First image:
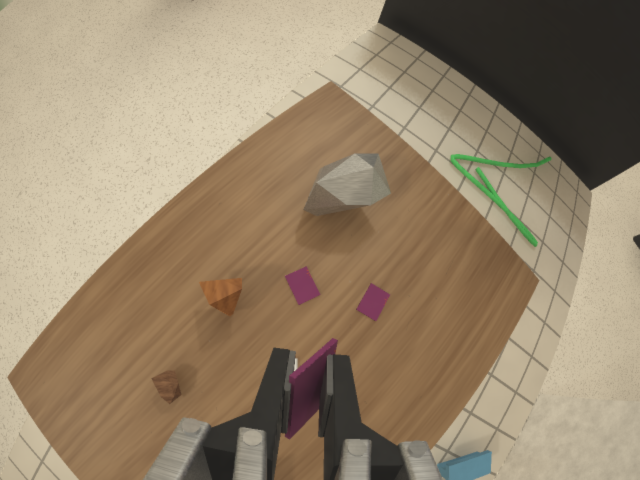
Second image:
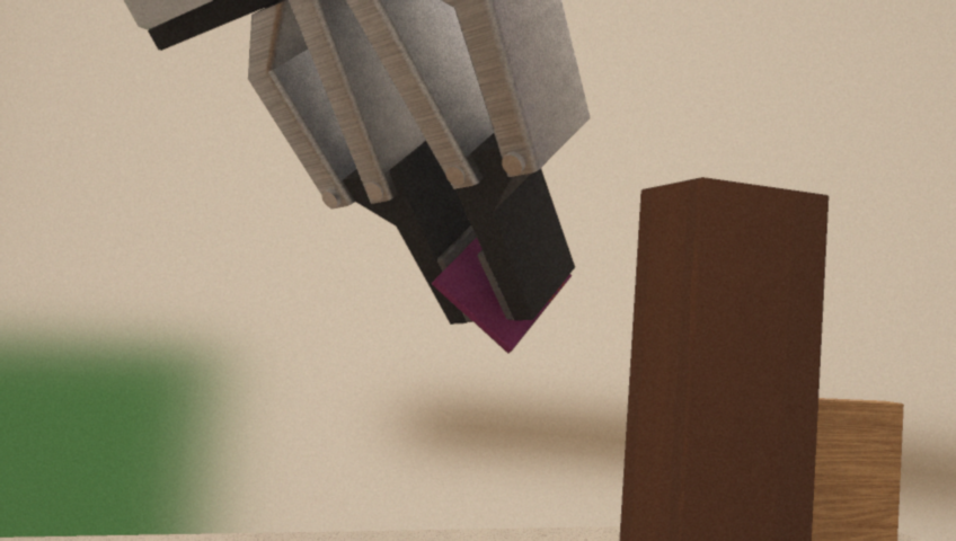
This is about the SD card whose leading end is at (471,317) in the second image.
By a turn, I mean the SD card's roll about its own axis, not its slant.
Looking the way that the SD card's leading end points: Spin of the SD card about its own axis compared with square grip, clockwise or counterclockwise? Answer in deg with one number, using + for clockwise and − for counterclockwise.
31.6

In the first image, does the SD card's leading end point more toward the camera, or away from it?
away
